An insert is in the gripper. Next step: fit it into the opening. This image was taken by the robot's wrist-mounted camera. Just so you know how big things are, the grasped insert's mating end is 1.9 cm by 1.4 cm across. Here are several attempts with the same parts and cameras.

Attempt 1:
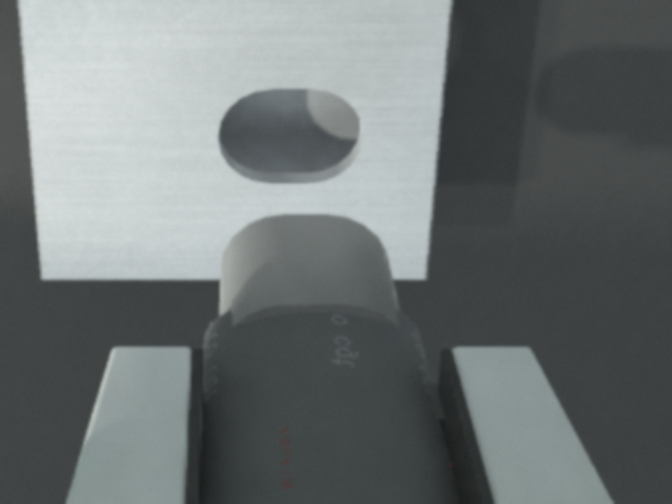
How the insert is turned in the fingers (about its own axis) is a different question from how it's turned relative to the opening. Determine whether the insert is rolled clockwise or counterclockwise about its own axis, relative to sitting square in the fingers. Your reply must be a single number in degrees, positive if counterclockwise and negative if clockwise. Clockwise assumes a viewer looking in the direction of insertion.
0

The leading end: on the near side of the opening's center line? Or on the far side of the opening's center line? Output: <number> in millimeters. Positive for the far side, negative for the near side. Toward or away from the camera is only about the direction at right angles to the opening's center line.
0.0

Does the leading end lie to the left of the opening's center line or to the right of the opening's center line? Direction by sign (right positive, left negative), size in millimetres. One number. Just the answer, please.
0.0
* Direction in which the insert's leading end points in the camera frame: [0.00, -0.41, 0.91]

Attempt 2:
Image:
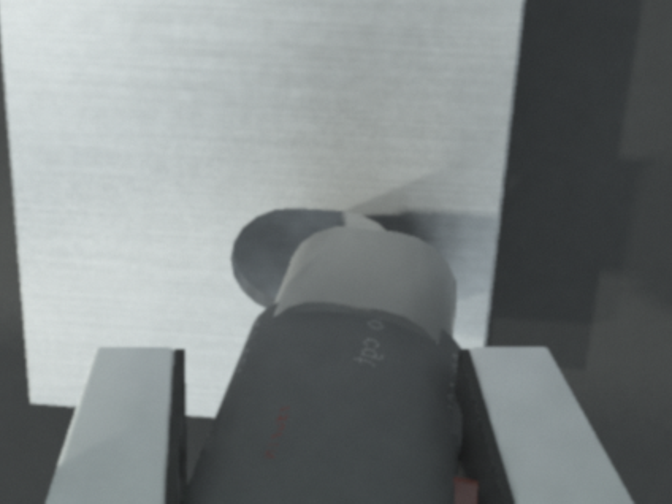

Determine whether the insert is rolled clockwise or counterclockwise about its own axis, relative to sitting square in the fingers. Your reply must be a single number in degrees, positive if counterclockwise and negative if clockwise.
-1

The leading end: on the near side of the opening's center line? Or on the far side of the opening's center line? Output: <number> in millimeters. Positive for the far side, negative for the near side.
-0.1

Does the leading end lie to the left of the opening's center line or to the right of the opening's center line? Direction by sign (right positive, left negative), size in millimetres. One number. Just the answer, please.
6.6
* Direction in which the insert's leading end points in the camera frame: [0.25, -0.32, 0.91]

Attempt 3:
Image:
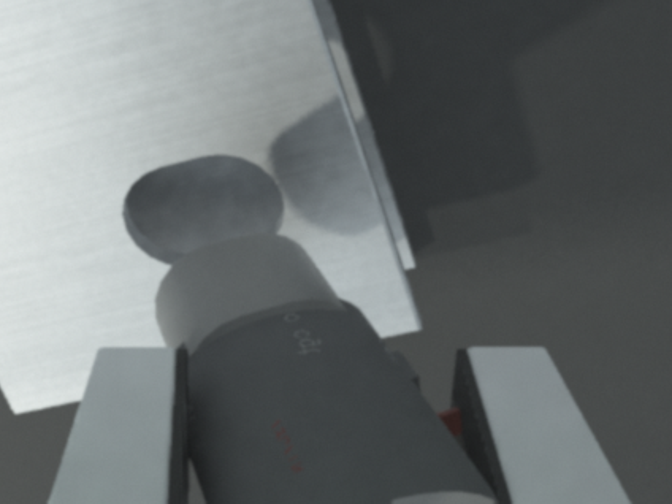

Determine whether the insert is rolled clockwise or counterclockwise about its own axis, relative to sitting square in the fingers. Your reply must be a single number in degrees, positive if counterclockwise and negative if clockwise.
9

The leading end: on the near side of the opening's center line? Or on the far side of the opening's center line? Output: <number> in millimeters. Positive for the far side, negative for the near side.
3.6

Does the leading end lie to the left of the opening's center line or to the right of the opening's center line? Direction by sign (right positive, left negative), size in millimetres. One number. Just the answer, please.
5.0
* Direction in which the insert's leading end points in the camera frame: [-0.25, -0.27, 0.93]

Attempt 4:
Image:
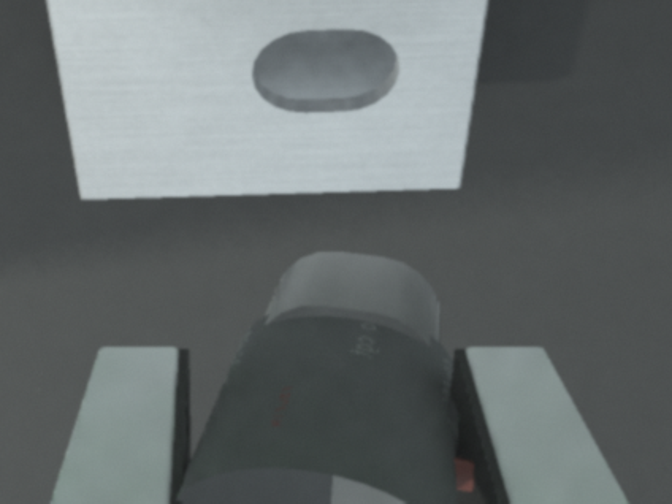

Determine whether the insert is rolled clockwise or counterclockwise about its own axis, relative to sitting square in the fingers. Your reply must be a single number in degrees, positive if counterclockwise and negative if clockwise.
-3

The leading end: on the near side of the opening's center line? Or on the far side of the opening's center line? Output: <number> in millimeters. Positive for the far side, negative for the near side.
6.7

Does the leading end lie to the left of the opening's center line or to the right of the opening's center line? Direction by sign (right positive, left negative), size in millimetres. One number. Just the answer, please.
0.3
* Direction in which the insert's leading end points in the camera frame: [0.20, -0.16, 0.97]

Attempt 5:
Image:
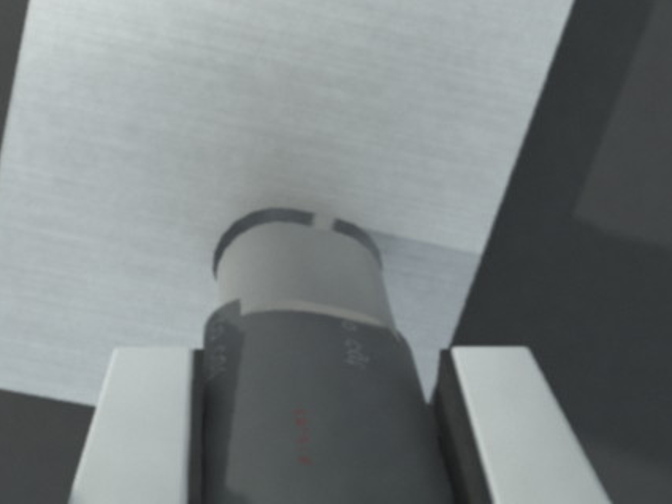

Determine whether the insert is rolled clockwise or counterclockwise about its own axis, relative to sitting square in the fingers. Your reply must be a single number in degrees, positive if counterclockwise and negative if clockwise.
-14

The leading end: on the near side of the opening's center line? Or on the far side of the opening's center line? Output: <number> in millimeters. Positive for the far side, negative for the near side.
0.1
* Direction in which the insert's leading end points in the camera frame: [-0.01, -0.34, 0.94]

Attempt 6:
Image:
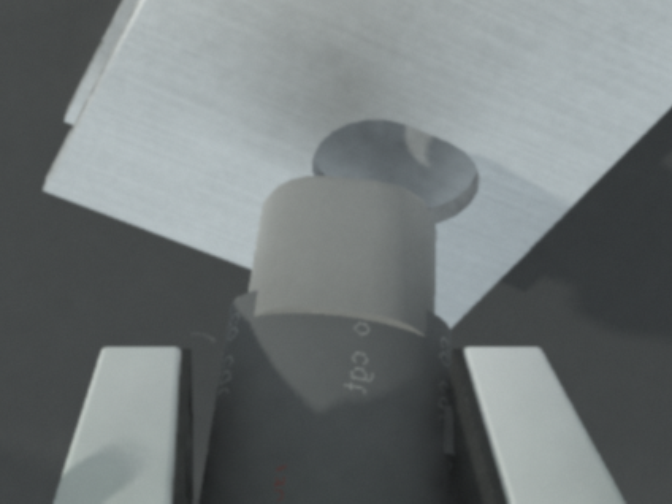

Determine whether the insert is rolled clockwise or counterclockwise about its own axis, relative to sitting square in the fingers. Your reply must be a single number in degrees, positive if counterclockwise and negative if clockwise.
2

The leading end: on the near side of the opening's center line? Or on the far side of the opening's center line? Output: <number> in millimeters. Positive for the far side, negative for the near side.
-2.8

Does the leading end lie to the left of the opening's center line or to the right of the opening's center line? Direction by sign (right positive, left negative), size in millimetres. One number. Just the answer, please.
-5.3
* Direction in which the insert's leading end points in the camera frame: [0.15, -0.70, 0.70]

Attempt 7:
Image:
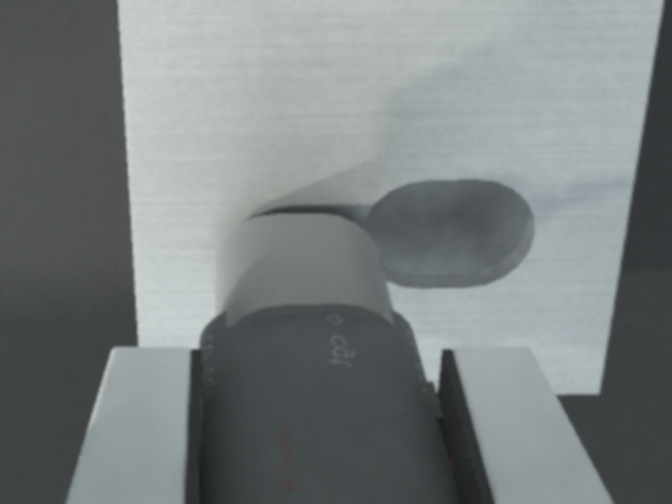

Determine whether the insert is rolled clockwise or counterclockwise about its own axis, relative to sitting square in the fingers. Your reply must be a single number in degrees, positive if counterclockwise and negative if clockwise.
0

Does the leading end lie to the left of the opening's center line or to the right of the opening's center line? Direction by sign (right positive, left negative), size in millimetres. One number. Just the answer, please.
-17.5
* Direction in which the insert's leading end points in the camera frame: [-0.03, -0.42, 0.91]
